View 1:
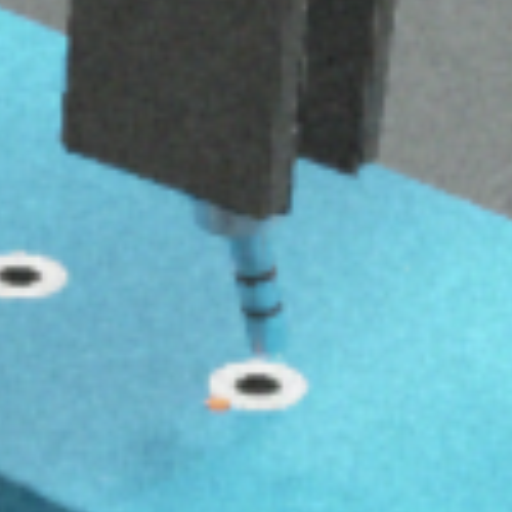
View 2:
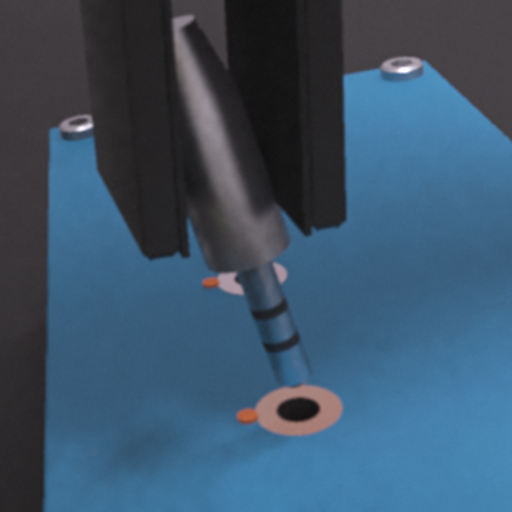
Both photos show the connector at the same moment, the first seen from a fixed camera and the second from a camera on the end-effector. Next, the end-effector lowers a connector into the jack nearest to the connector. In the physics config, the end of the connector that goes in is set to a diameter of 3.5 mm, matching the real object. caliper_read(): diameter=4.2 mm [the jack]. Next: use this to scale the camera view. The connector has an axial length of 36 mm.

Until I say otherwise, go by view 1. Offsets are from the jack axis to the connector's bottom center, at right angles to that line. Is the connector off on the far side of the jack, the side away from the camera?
No
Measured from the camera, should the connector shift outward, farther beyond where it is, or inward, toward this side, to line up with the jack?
Outward
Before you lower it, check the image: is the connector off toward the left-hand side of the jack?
No
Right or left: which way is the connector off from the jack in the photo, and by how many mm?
Right, 1 mm
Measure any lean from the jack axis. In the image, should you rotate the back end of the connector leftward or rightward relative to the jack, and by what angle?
Rightward, 10.0°
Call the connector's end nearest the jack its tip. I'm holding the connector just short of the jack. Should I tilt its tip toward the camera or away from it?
Toward the camera.
